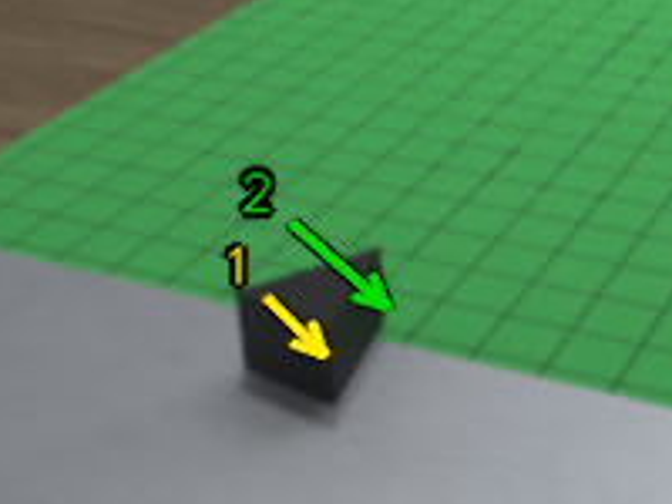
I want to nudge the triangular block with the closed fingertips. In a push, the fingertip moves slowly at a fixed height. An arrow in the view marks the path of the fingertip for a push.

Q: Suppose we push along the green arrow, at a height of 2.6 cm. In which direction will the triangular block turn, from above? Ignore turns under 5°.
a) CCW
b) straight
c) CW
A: c
